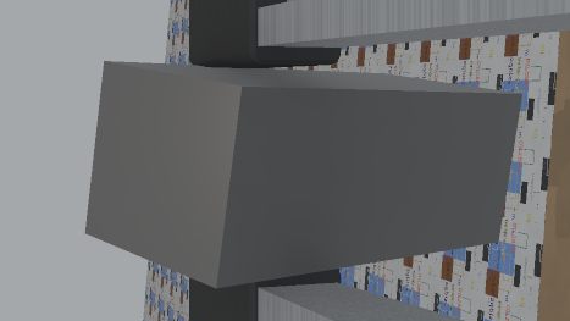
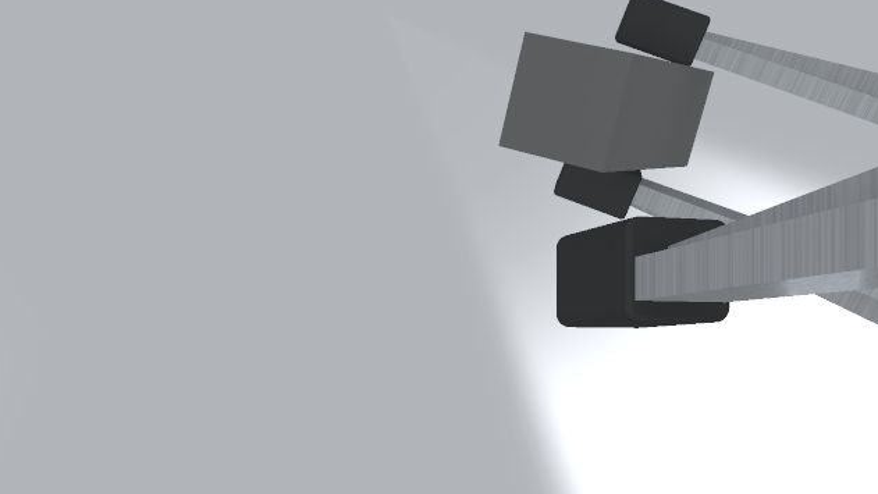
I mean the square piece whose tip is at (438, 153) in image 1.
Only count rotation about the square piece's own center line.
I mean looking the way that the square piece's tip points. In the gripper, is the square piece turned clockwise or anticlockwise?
clockwise

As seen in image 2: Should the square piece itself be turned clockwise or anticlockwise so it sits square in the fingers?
clockwise

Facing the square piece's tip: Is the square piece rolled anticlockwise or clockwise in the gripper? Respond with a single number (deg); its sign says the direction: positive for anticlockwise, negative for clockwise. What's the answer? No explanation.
9

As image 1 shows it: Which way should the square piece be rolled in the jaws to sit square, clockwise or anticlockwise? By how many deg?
9° anticlockwise
